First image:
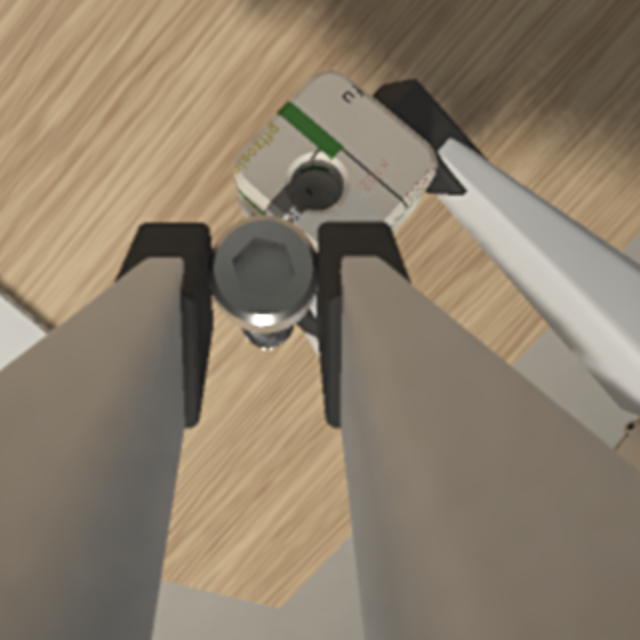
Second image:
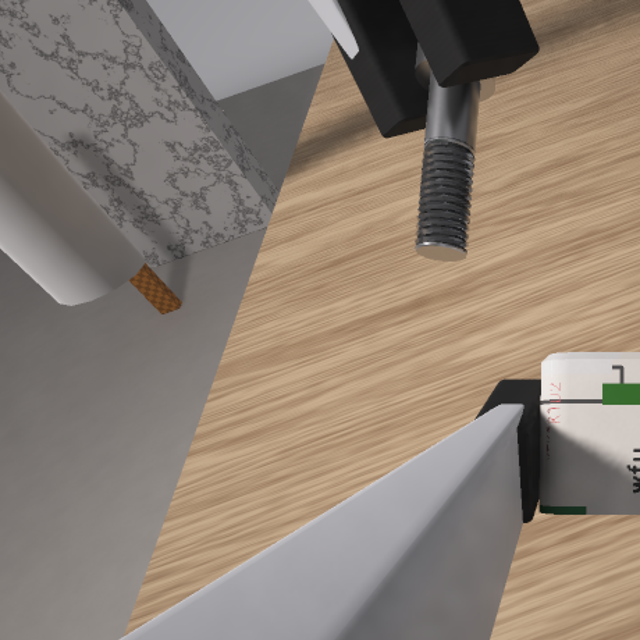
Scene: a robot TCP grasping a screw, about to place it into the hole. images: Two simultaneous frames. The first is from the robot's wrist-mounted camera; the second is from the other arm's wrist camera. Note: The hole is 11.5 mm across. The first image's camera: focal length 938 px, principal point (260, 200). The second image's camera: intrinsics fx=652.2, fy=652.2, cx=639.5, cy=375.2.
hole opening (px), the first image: (317, 183)
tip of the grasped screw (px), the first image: (267, 322)
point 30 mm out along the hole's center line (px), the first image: (324, 138)
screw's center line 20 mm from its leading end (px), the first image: (265, 301)
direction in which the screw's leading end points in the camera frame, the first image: [0.02, 0.30, 0.95]
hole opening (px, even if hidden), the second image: (602, 363)
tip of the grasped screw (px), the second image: (440, 254)
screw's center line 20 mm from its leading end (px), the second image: (449, 156)
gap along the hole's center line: 19 mm
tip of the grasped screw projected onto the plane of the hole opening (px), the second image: (437, 353)
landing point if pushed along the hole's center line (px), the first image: (268, 334)
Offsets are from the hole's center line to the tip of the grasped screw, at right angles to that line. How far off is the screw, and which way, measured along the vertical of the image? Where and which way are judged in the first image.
32 mm toward the bottom
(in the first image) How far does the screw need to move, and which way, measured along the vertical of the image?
32 mm toward the top
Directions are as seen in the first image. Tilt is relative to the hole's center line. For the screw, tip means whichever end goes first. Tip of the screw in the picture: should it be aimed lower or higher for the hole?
higher
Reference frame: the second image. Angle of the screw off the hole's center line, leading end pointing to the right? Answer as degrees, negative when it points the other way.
-2
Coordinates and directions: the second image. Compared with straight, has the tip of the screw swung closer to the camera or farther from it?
closer
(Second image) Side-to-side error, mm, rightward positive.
-32 mm
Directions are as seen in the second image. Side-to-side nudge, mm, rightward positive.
32 mm
